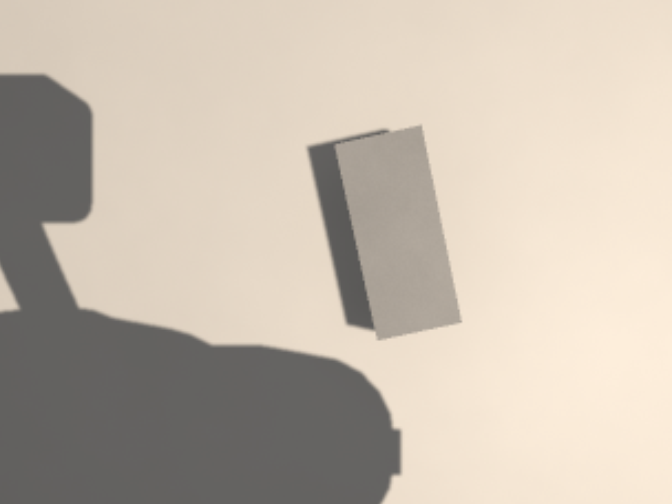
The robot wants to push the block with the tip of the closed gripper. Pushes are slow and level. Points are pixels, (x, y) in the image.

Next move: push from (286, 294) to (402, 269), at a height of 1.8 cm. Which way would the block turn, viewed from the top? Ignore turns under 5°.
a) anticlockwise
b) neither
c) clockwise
a
